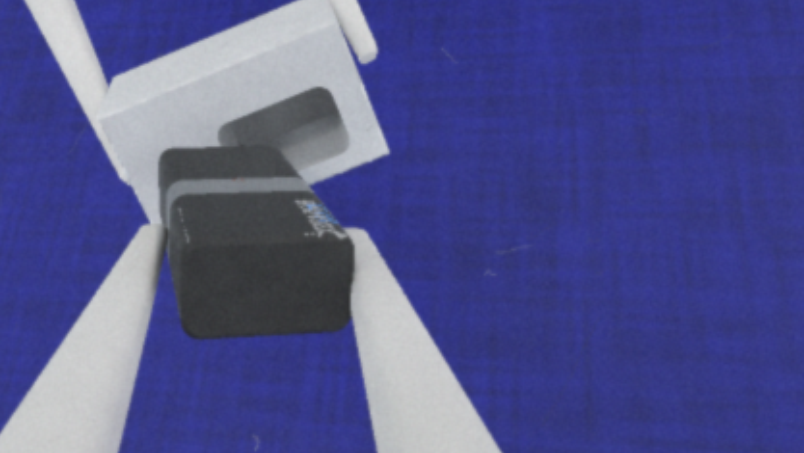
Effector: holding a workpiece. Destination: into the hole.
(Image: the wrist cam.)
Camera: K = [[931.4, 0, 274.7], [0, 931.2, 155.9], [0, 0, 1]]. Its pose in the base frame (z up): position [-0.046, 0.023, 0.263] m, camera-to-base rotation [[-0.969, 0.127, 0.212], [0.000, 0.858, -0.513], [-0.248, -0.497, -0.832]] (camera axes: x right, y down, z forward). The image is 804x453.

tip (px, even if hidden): (220, 182)
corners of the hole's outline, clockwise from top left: (212, 128), (327, 81), (354, 149), (242, 193)
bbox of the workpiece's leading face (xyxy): [163, 149, 277, 216]
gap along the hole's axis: 8.7 mm
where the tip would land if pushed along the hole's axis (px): (221, 165)
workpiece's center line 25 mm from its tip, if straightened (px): (218, 244)
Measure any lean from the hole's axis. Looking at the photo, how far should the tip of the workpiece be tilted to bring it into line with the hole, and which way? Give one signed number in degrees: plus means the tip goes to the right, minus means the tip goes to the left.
8°
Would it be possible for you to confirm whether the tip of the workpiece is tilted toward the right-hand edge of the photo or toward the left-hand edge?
It is tilted toward the left-hand edge.
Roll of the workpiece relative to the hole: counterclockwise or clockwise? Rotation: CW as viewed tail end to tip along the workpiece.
clockwise
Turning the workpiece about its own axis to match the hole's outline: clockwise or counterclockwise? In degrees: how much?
24° counterclockwise
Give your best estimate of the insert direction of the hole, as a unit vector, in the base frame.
[0.19, -0.79, -0.59]
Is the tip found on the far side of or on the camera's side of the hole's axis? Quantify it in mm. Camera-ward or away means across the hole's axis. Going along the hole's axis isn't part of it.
4.6 mm to the far side
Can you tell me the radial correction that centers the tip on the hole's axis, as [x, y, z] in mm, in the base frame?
[-12.4, -3.5, 0.6]
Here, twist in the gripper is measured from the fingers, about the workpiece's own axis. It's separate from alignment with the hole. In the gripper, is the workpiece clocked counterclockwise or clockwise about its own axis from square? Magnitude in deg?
1° counterclockwise
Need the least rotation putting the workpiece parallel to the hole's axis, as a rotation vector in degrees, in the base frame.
[-6, 5, -8]
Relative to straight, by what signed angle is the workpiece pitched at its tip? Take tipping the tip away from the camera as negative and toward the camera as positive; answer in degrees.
-7°
